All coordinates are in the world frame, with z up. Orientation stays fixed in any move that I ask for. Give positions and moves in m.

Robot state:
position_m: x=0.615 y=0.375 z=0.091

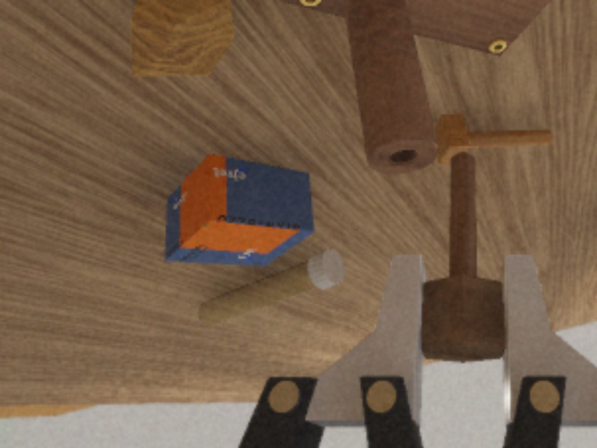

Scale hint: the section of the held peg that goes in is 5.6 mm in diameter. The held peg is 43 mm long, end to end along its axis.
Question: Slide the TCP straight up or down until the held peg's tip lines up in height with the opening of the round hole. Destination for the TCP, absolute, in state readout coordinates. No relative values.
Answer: x=0.615 y=0.375 z=0.090
